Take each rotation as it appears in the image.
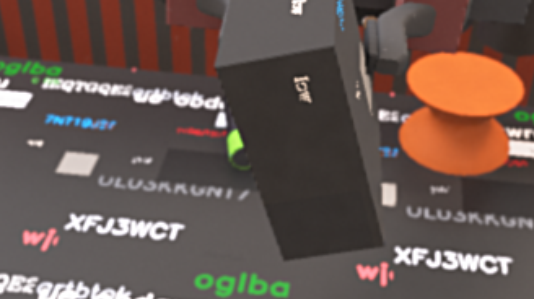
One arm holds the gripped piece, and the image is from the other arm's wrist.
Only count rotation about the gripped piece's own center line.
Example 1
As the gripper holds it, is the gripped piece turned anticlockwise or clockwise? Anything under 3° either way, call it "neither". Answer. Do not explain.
Anticlockwise
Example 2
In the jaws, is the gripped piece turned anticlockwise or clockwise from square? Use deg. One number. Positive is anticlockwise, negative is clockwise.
19
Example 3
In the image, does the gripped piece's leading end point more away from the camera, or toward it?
Toward
